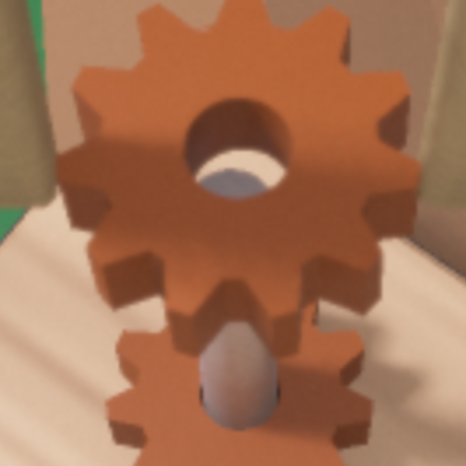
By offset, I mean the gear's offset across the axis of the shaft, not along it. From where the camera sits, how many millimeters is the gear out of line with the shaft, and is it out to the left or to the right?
0.9 mm, to the right
